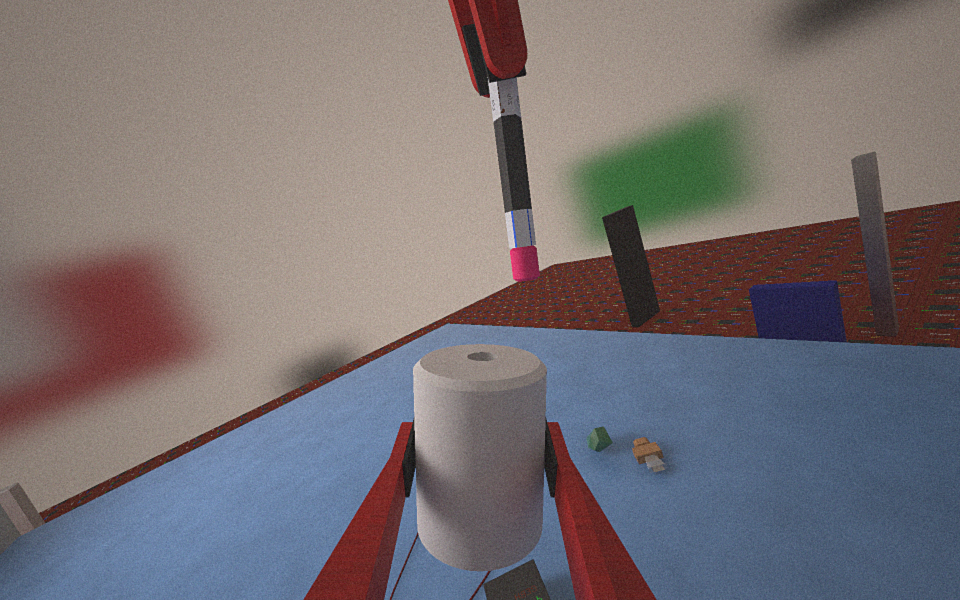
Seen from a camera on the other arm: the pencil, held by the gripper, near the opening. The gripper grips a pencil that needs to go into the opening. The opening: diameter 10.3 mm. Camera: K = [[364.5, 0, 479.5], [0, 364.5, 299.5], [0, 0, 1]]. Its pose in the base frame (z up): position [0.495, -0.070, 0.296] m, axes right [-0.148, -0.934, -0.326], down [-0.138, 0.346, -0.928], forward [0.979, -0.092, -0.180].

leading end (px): [526, 279]
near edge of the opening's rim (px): [481, 361]
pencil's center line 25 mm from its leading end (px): [518, 211]
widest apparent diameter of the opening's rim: 30 px
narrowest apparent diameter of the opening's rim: 9 px
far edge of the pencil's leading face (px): [526, 278]
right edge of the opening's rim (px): [497, 356]
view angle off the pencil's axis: 85°
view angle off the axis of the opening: 73°
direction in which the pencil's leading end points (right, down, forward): [0.14, 0.98, 0.13]
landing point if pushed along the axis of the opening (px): [525, 345]
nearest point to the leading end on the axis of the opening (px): [482, 283]

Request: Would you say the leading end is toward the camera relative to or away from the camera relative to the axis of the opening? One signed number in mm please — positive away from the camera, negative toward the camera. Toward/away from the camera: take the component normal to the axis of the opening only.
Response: 15.8

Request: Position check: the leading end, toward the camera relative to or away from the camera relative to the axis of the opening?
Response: away

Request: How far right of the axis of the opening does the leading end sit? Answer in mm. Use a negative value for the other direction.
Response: 15.4

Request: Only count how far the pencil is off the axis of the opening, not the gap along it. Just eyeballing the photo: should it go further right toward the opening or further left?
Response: It should go further left.

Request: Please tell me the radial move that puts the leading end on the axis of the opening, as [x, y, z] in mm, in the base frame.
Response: [-12.1, 17.5, 6.1]

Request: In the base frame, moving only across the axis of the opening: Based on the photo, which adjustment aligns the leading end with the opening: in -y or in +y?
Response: +y

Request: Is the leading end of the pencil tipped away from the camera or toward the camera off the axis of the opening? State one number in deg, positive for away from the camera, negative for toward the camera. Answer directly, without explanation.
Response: 0

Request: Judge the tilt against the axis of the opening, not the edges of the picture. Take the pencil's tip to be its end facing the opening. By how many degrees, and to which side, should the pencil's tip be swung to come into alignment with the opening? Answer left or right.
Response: 8 degrees, left

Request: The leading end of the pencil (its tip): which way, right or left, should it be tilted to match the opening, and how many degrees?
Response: Left, 8°

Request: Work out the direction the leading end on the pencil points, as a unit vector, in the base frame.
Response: [-0.03, 0.20, -0.98]

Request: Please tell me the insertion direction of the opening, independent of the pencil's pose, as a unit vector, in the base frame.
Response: [0.00, 0.33, -0.94]

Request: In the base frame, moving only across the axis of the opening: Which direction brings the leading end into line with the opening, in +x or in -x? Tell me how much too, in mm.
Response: 12.1 mm -x
